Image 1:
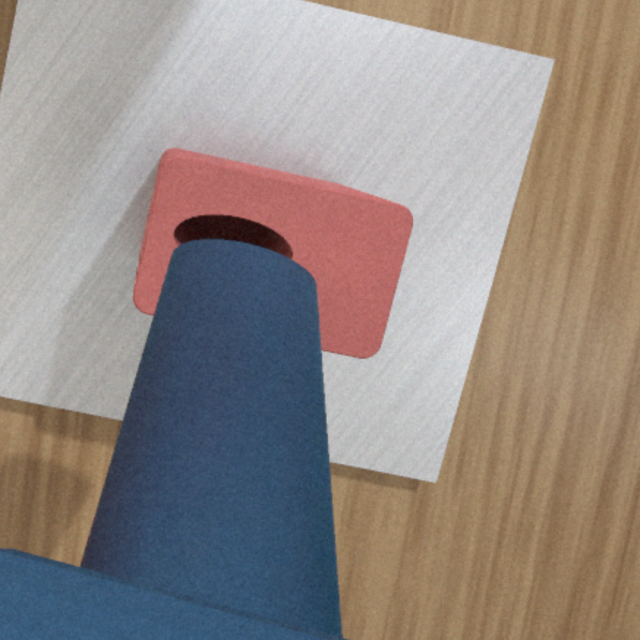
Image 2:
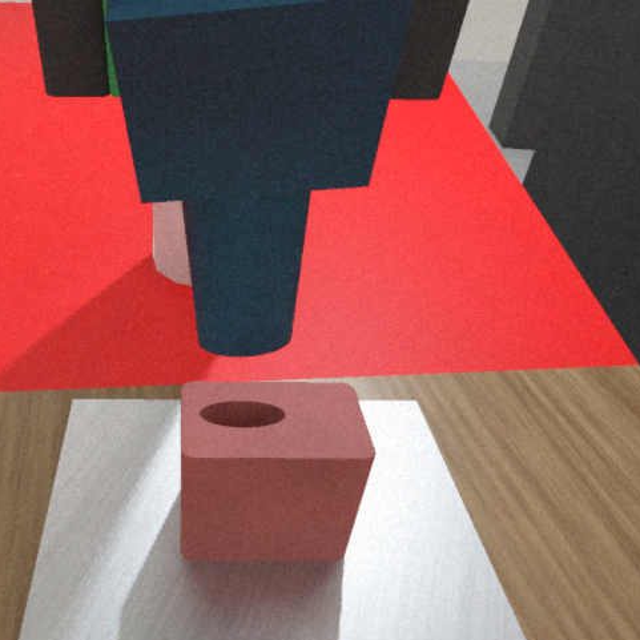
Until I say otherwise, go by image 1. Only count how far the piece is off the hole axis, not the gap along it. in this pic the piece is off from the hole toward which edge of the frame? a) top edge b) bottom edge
a

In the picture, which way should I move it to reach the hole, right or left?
right

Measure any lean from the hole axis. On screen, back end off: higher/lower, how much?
Lower, 20°

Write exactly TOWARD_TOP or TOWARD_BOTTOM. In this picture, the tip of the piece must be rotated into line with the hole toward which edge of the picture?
TOWARD_BOTTOM

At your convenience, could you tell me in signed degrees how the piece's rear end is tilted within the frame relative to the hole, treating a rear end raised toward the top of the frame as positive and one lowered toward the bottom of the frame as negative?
-20°

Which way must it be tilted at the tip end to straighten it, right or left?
left

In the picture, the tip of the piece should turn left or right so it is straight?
left
